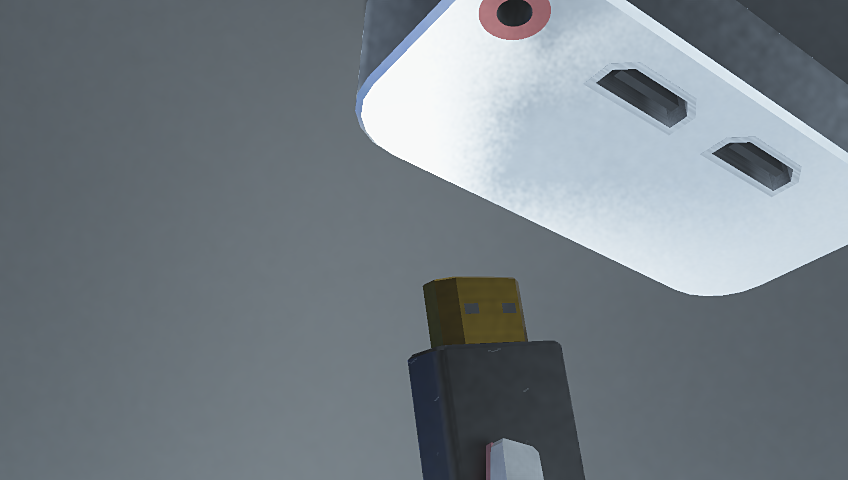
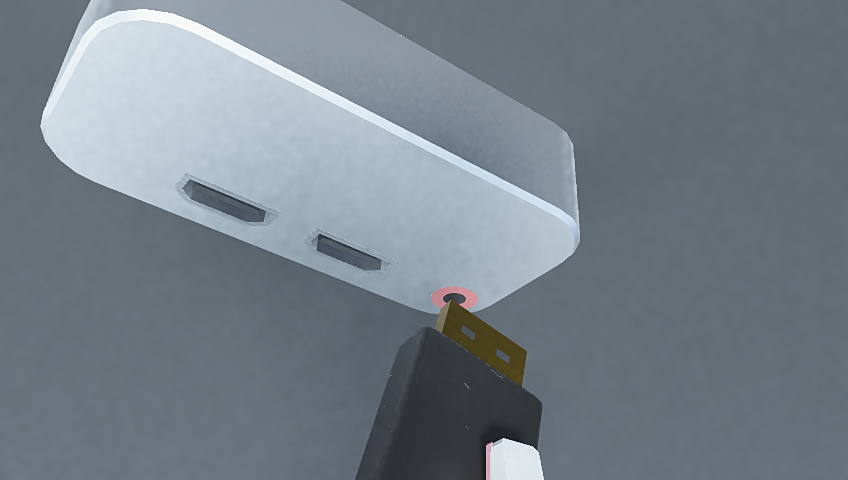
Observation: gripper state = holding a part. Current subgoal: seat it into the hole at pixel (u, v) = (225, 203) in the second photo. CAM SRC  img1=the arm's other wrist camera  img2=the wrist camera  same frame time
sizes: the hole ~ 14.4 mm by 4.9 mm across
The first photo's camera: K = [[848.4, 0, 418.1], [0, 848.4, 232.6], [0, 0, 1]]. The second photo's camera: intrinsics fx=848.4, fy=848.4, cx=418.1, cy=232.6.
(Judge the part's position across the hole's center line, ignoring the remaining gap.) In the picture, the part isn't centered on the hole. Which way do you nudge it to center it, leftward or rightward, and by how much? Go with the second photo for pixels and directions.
Leftward, 41.0 mm
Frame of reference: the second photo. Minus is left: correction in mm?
-41.0 mm
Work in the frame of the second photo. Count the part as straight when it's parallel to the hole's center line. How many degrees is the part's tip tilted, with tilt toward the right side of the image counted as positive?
12°
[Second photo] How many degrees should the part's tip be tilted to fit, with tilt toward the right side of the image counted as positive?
-12°
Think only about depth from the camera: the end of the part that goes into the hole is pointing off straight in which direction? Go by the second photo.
Away from the camera
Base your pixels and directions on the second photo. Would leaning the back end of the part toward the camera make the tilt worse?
Yes
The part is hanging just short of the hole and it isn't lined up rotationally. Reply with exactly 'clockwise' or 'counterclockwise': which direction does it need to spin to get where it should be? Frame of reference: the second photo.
clockwise
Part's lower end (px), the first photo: (475, 280)
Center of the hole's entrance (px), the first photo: (757, 164)
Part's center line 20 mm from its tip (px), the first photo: (499, 434)
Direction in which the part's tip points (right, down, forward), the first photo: [-0.13, -0.96, 0.26]
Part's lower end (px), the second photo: (480, 332)
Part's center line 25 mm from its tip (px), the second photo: (450, 468)
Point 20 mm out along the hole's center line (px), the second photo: (201, 311)
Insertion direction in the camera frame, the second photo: [0.05, -0.82, 0.57]
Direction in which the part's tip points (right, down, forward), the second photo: [0.21, -0.58, 0.79]
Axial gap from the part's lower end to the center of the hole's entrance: 21.4 mm
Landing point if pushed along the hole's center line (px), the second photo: (481, 214)
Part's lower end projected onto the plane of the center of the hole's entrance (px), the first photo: (474, 155)
